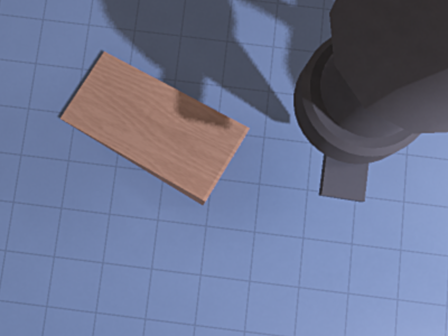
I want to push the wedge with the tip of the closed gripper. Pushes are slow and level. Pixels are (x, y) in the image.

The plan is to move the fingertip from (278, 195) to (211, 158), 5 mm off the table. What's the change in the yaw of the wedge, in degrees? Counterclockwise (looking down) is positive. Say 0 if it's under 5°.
0
